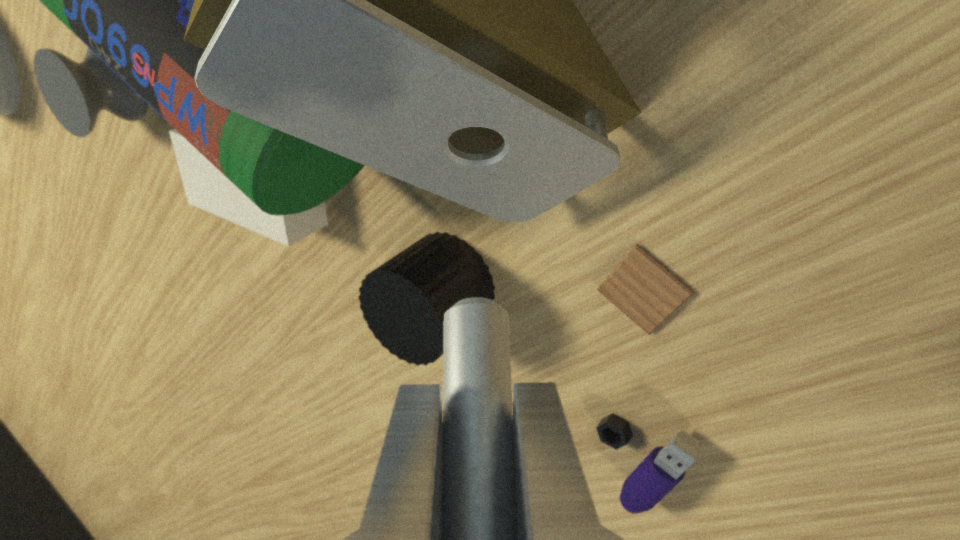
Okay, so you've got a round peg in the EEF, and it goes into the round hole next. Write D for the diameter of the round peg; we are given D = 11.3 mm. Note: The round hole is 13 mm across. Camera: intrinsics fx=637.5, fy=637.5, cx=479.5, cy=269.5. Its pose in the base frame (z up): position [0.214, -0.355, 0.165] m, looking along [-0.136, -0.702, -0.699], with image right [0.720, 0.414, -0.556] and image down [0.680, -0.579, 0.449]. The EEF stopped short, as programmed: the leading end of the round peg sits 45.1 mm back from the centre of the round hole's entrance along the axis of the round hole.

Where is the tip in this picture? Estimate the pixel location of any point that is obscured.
(476, 305)

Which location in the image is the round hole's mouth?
(476, 147)

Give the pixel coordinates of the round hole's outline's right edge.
(504, 147)

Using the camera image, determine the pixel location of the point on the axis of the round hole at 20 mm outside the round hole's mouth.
(475, 224)

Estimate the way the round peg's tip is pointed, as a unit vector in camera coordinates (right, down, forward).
[-0.02, -0.89, 0.45]

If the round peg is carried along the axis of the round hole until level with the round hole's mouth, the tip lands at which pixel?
(477, 101)

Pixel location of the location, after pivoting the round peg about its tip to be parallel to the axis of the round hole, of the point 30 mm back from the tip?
(474, 485)

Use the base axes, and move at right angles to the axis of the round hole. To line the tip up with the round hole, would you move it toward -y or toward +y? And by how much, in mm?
-y, 14.0 mm

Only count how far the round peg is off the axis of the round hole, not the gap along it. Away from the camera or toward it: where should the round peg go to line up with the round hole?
Away from it

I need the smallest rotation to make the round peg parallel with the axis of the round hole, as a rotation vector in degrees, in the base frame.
[1, 0, -1]

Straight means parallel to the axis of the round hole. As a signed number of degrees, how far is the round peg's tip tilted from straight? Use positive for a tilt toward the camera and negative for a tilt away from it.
-2°

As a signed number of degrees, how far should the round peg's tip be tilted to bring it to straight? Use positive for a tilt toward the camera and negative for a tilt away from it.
+2°

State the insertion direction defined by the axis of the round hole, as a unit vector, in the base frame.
[-0.67, 0.23, -0.71]

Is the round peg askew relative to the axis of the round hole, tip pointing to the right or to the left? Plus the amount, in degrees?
left, 1 deg

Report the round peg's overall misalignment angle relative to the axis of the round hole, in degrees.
2 deg
